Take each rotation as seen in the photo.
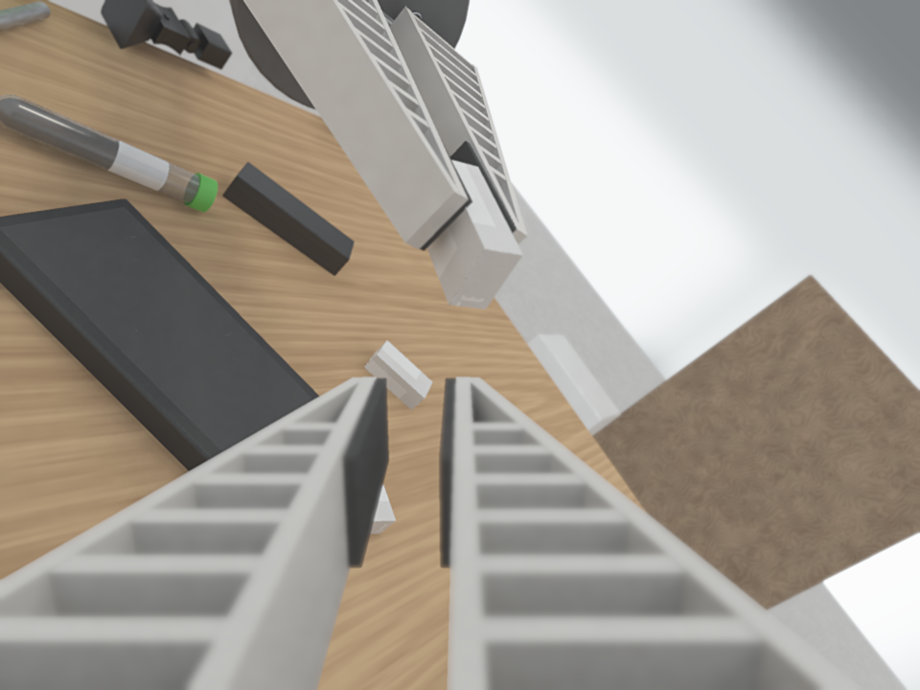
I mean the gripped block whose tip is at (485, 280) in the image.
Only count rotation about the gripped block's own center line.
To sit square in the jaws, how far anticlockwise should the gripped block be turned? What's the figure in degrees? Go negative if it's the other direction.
-18
